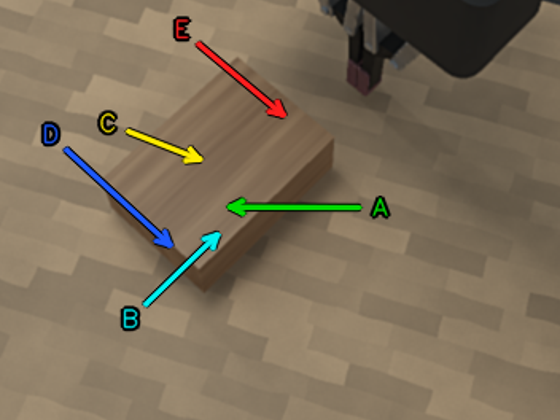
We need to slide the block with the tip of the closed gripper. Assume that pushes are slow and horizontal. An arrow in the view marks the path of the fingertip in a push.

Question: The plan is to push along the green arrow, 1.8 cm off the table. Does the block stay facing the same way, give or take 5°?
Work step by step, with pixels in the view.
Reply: The push goes from (359, 207) to (230, 206).
In the view, it goes mostly left.
The center of mass is at (221, 172).
The push's line passes below the center of mass.
Pushing left, below the center of mass, turns it clockwise.
Answer: No.
